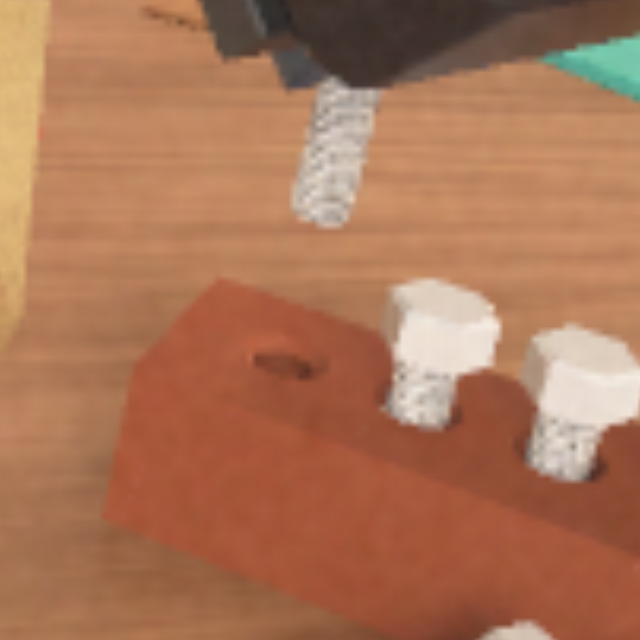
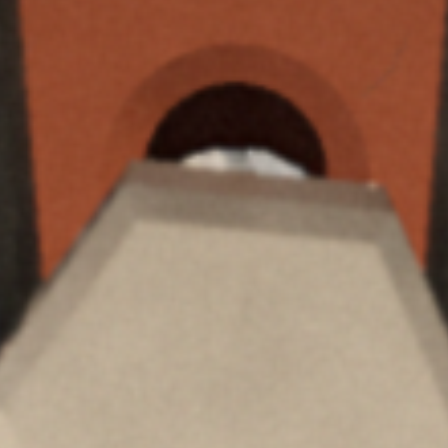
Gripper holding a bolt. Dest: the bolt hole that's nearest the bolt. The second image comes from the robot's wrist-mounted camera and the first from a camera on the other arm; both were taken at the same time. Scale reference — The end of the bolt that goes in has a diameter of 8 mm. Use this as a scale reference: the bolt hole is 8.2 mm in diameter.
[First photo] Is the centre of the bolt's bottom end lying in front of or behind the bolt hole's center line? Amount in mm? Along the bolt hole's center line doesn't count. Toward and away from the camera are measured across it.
0.0 mm
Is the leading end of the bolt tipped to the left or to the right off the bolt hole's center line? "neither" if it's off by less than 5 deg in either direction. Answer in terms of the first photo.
neither
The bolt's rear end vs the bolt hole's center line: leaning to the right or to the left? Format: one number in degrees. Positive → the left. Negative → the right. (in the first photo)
-0.2
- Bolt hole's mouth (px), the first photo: [285, 355]
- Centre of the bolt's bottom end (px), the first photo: [319, 212]
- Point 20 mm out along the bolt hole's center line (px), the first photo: [317, 219]
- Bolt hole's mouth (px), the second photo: [235, 183]
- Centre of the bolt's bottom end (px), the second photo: [233, 254]
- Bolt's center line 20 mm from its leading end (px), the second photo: [234, 346]
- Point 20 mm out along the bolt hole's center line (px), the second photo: [235, 251]
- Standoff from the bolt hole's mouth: 21.1 mm
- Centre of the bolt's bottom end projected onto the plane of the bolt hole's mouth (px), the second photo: [233, 182]
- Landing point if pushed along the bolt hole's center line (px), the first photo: [285, 355]
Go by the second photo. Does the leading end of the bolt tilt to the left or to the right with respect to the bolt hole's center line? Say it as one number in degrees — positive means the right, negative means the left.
-0.1
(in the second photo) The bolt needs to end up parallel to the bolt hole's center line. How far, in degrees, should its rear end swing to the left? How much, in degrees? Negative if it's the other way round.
0.1
